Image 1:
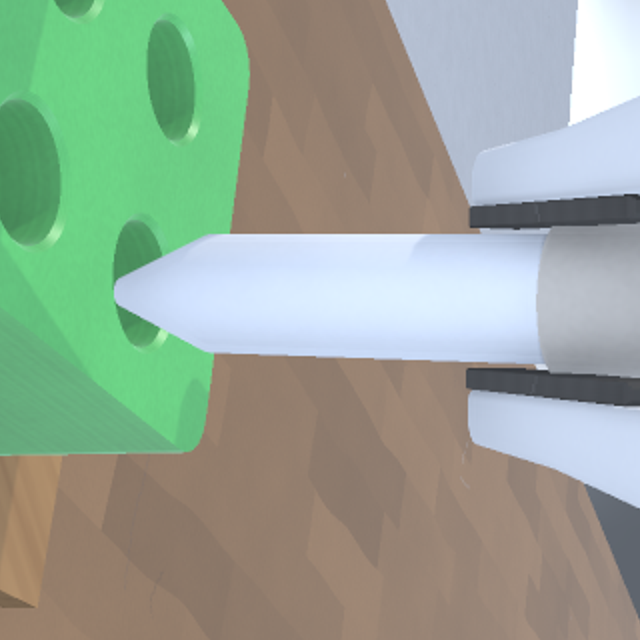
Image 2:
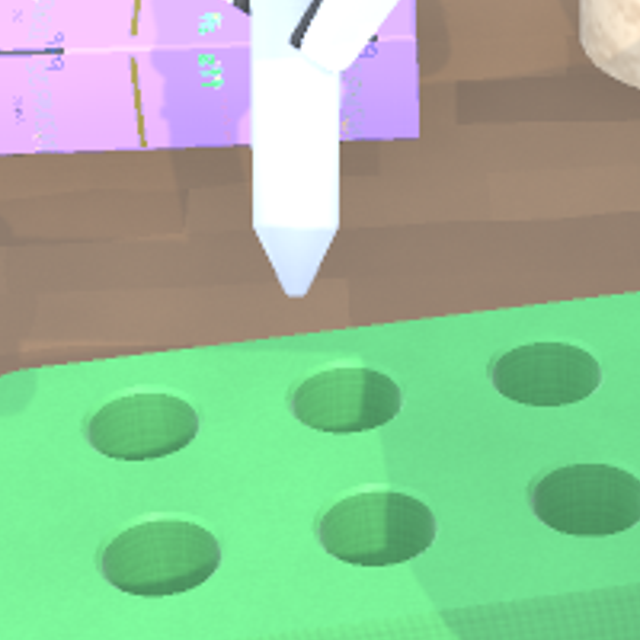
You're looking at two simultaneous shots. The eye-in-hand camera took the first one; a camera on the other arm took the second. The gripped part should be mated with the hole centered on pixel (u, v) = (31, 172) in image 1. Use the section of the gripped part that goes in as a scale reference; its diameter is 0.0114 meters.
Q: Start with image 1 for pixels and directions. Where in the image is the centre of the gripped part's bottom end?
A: [121, 291]
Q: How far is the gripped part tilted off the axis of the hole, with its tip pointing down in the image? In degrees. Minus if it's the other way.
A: -3
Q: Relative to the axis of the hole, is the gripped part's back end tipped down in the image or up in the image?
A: down
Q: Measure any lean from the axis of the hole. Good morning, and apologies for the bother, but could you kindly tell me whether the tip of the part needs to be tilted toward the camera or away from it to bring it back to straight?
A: Toward
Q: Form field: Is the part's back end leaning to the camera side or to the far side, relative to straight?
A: The back end leans 7° to the camera side.
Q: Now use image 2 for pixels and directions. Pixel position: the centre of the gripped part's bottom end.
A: [296, 291]
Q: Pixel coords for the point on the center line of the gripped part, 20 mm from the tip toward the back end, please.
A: [295, 155]
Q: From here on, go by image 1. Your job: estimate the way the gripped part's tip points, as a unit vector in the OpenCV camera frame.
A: [-0.91, -0.02, 0.41]
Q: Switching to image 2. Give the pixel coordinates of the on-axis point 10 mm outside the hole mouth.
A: [342, 334]
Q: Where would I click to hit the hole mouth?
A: [346, 395]
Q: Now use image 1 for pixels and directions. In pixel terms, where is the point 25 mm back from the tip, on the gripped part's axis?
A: [351, 295]
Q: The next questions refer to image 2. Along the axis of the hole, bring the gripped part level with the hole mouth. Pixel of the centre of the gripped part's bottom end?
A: [300, 349]
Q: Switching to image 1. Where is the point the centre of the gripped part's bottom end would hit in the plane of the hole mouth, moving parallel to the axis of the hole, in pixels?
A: [34, 296]
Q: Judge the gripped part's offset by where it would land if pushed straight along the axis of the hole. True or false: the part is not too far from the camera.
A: True
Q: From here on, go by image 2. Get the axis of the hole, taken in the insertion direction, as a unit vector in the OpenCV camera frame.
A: [0.03, 0.77, 0.64]
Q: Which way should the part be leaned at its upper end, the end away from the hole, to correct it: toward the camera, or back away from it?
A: Toward the camera
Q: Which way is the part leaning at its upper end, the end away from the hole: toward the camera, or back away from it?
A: Back away from it
